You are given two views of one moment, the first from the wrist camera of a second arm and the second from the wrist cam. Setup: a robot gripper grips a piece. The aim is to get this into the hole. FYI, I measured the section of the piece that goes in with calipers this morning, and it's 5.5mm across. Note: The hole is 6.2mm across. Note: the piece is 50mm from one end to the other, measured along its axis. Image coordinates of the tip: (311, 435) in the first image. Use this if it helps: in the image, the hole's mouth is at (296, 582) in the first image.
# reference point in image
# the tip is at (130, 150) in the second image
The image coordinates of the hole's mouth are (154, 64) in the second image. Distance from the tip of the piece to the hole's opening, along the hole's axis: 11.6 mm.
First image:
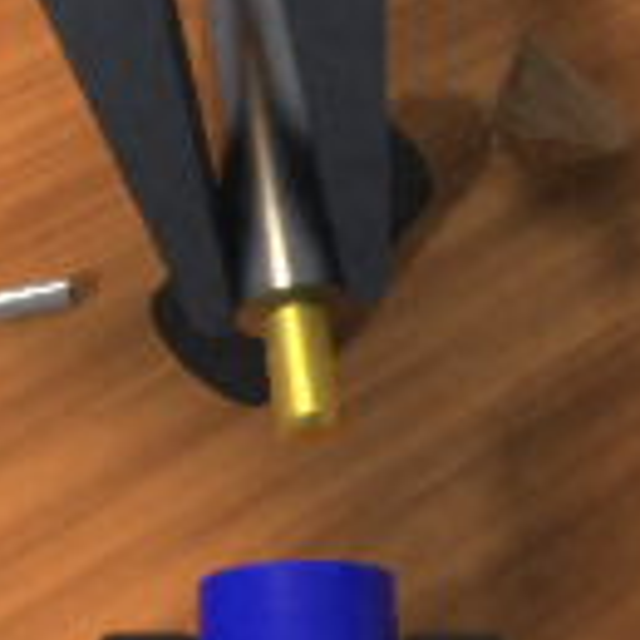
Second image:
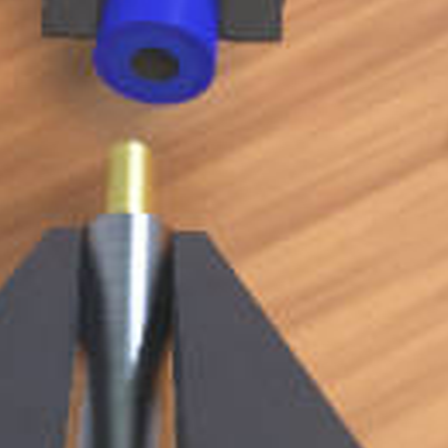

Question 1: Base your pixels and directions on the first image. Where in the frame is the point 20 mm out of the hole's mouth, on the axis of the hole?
(288, 327)
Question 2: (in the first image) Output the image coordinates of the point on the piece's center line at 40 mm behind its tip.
(252, 41)
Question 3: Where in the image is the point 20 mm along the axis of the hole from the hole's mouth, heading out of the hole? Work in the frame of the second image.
(130, 197)
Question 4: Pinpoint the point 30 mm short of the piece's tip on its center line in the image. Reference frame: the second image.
(122, 394)
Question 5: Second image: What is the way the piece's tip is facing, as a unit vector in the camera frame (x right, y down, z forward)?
[0.05, -0.82, 0.57]
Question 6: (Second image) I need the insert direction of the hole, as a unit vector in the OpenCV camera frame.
[0.18, -0.75, 0.63]
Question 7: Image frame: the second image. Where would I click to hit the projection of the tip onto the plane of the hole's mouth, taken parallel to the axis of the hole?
(143, 76)
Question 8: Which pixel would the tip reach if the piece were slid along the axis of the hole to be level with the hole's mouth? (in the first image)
(317, 587)
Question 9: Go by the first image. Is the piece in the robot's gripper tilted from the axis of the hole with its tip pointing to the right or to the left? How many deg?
right, 6 degrees
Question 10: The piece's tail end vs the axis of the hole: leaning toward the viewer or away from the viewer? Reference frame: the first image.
away
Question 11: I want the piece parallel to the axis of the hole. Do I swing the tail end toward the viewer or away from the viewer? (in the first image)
toward
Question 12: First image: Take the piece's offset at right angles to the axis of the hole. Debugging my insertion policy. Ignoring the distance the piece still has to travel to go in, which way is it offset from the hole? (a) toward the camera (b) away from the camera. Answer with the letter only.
b
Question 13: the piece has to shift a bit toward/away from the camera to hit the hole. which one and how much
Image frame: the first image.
toward, 2.1 mm
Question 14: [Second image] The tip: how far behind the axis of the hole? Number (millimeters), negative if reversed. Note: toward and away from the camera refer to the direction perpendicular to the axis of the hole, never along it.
2.4
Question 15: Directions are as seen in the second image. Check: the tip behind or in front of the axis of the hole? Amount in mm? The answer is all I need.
behind, 2.4 mm
